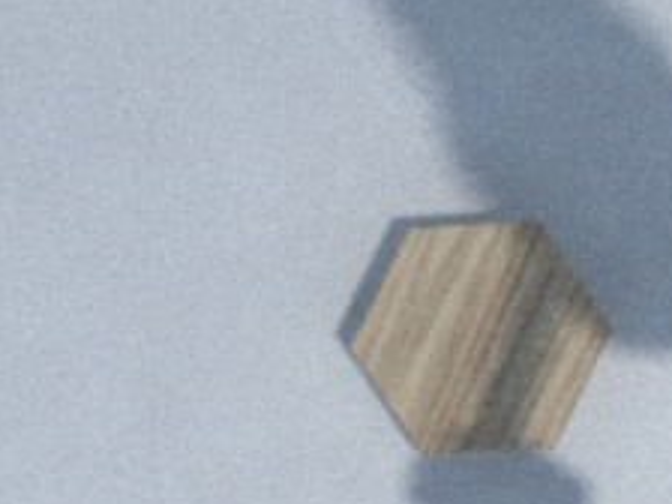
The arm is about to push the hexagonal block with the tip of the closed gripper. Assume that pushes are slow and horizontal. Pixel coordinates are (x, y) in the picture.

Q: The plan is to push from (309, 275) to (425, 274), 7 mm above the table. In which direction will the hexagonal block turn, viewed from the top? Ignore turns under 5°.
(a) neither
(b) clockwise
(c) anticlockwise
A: b
